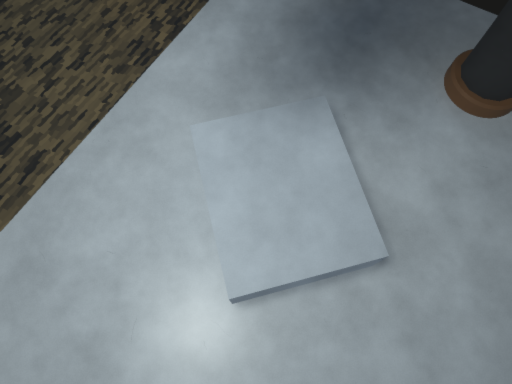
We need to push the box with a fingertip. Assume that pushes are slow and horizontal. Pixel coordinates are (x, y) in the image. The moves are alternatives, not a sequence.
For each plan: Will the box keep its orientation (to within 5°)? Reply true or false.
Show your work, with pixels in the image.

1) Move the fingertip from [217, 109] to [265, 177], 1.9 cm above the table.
Center of mass: [280, 195]
Looking along the push, its line passes 0.1 cm left of the center of mass.
That leaves almost no lever to turn it.
Answer: true

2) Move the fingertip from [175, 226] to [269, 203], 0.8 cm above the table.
Center of mass: [280, 195]
Looking along the push, its line passes 0.1 cm left of the center of mass.
That leaves almost no lever to turn it.
Answer: true
